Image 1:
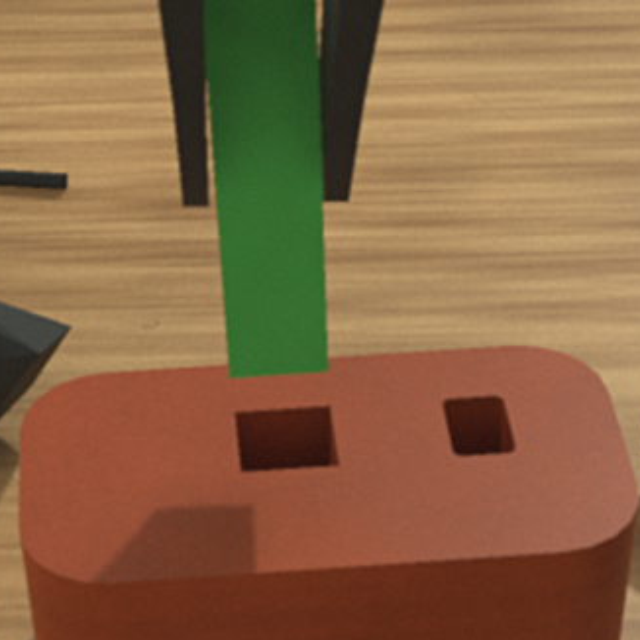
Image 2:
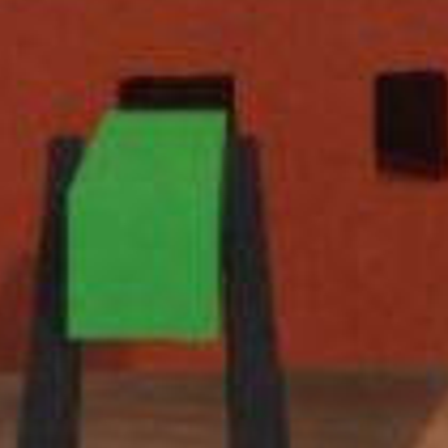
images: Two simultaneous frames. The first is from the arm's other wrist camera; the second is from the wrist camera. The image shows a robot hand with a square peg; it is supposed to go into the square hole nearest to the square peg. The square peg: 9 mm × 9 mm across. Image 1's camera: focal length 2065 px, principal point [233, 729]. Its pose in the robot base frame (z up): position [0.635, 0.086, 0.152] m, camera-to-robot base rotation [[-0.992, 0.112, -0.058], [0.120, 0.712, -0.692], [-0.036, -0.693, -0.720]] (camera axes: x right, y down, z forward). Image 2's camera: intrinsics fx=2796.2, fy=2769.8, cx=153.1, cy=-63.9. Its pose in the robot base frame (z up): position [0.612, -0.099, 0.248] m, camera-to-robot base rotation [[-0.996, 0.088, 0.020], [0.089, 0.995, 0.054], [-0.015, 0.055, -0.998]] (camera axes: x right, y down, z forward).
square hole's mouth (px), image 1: [286, 438]
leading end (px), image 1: [276, 345]
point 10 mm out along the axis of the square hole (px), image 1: [284, 353]
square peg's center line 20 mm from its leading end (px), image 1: [266, 151]
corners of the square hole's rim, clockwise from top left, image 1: [234, 412], [330, 405], [339, 465], [240, 472]
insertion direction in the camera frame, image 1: [0.04, 0.69, 0.72]
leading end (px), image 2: [166, 171]
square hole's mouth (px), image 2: [177, 134]
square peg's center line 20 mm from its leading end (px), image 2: [156, 211]
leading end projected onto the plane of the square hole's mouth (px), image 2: [168, 150]
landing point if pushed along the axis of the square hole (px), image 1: [279, 447]
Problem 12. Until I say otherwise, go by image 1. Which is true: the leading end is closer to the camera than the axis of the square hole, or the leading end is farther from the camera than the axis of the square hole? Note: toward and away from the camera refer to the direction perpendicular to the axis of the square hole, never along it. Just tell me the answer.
closer
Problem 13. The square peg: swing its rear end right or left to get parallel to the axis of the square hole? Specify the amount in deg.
1 degree right
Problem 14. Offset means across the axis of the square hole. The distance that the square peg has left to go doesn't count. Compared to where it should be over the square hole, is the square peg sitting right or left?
left
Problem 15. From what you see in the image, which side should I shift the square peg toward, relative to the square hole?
The right
